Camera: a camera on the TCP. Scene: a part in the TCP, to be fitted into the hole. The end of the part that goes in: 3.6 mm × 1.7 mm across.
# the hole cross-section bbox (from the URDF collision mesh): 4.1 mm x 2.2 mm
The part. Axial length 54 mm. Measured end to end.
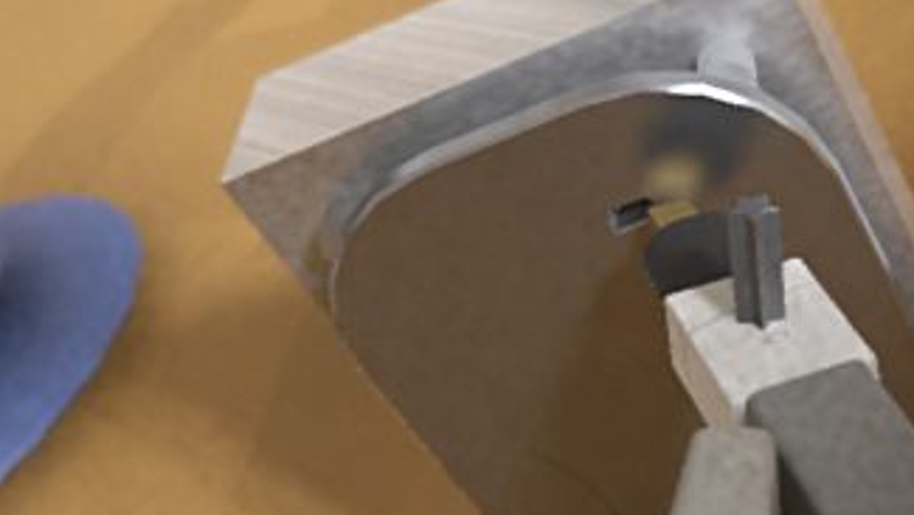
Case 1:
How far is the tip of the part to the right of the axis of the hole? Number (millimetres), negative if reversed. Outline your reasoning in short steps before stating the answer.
Leading end at (667, 211), hole at (631, 215)
Gap along the axis ≈ 0.7 mm
Pushed straight in, it lands at (667, 206)
Its miss has a component of 36.3 px right
Scale that way ≈ 11.66 px/mm
Offset = 36.3 / 11.66 = 3.1 mm
=> 3.1
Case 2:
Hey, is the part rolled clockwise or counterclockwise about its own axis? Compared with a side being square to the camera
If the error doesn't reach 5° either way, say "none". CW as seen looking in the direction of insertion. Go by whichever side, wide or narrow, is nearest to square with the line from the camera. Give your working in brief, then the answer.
Across its leading end, its midline runs from (647, 216) to (687, 205)
Square to the camera, that would run from (650, 222) to (685, 199)
So it's rolled about 23° clockwise
=> clockwise
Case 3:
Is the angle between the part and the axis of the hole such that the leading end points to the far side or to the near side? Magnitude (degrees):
3° to the far side
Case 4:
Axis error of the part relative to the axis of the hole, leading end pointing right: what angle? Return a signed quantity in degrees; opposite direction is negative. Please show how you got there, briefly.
Leading end at (667, 211)
30 mm back along its center line: (807, 417)
If it were straight, that would be at (679, 456)
The difference has a component of 129.3 px right
At about 14.07 px/mm, that's 129.3 / 14.07 = 9.2 mm
Its rear end leans asin(9.2 / 30) = 18° that way, so its leading end points left
=> -18
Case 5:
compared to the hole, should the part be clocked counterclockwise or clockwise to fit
counterclockwise
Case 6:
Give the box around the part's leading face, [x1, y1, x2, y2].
[646, 197, 688, 224]
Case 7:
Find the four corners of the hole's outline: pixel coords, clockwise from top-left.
(604, 214), (647, 197), (658, 215), (615, 233)
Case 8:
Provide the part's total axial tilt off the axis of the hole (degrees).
18
